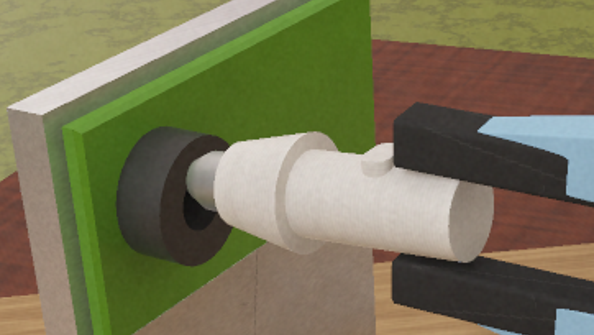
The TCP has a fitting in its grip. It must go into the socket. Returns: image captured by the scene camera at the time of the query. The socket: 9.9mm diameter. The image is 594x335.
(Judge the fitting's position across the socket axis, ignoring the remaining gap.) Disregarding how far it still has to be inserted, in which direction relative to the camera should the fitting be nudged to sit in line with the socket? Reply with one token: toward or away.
away

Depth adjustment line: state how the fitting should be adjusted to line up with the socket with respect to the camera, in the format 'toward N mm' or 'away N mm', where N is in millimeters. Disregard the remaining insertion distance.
away 9.9 mm

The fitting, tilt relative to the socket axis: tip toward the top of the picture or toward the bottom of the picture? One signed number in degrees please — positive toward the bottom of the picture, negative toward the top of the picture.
4

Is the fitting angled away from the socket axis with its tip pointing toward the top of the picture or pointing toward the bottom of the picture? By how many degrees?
4° down

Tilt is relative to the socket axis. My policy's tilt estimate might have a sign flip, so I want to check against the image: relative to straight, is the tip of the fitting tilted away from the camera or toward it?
The tip is tilted away from the camera.

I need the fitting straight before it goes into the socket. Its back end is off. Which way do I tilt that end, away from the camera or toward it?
Away from the camera.
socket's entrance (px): (201, 201)
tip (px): (198, 178)
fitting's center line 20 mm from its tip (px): (303, 192)
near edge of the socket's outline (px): (184, 197)
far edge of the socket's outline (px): (218, 205)
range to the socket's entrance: 24.3 cm
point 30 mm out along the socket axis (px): (355, 237)
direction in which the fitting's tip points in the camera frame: [-0.82, -0.18, 0.54]
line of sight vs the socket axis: 54°
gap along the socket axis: 5.7 mm
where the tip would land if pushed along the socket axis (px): (170, 172)
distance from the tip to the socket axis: 10.5 mm
